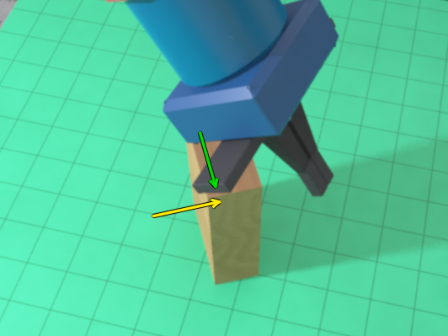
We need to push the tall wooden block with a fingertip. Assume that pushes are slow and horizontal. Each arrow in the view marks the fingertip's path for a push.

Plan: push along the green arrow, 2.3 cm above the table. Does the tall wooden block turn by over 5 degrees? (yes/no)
no

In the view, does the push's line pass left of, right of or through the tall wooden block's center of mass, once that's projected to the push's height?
Through it

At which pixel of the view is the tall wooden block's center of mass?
(223, 196)

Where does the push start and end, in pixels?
From (200, 132) to (215, 186)
